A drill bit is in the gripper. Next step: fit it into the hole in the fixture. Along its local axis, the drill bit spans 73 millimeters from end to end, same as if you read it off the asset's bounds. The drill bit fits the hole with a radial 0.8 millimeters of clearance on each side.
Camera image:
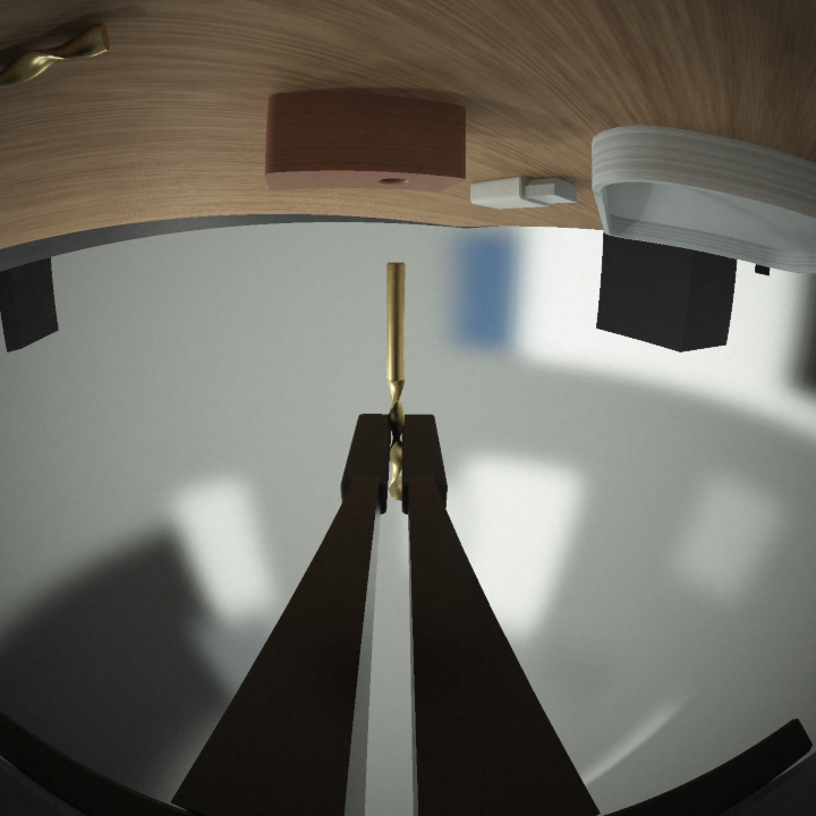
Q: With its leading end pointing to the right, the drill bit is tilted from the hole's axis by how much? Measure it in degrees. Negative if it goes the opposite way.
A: 0.0

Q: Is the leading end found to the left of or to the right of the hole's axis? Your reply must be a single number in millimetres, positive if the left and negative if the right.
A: -0.8

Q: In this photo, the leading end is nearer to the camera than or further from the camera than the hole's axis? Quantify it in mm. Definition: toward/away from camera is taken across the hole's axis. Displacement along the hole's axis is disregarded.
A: 5.8 mm further

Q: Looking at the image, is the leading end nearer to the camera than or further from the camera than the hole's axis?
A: Further

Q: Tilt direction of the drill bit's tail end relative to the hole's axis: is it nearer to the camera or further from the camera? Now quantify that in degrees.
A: 0.0 deg
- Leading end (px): [396, 262]
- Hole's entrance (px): [393, 181]
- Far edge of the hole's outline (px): [393, 183]
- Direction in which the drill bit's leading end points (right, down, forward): [0.01, -0.93, -0.37]
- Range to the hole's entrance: 10.1 cm
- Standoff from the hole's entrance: 21.0 mm
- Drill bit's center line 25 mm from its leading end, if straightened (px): [395, 353]
